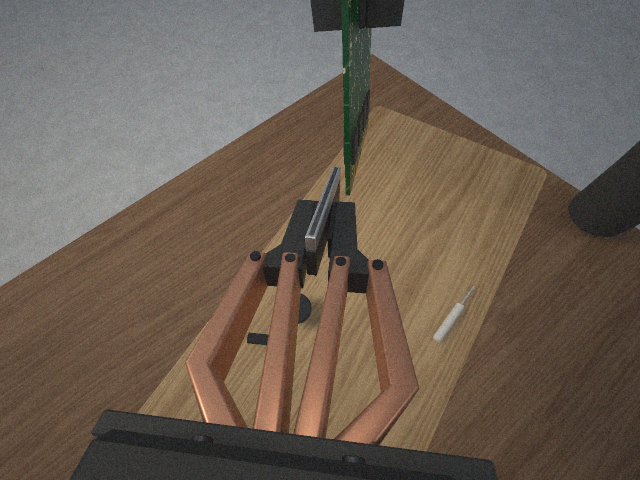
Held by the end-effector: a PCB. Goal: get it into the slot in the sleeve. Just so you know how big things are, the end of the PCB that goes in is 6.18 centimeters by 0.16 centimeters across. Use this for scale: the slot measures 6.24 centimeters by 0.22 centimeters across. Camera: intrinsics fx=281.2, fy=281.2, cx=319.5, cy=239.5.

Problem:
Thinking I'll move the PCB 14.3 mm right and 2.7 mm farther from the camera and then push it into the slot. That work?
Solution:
No. That move goes the wrong way. Tilt the PCB's tail end 4° right and 2° farther from the camera, pivoting on its leading end. Shift the PCB 14.3 mm left and 2.7 mm farther from the camera. Then guide it straight in.

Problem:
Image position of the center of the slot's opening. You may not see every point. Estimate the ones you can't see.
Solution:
(325, 195)

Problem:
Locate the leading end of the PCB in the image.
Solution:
(358, 155)

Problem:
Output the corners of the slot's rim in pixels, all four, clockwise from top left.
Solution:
(334, 167), (338, 167), (313, 234), (308, 234)

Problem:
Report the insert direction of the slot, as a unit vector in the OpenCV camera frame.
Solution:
[0.01, 0.76, 0.65]

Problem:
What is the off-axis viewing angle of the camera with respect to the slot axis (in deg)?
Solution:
58°

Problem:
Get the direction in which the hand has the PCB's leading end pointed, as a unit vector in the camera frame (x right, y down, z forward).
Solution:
[0.08, 0.73, 0.68]

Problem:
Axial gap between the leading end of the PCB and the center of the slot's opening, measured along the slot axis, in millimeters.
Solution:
22.4 mm

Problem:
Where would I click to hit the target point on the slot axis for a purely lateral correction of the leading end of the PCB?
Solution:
(326, 152)

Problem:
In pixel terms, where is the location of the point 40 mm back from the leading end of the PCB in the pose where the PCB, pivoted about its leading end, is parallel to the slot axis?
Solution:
(368, 42)

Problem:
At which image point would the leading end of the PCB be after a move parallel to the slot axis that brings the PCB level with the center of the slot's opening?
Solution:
(355, 199)
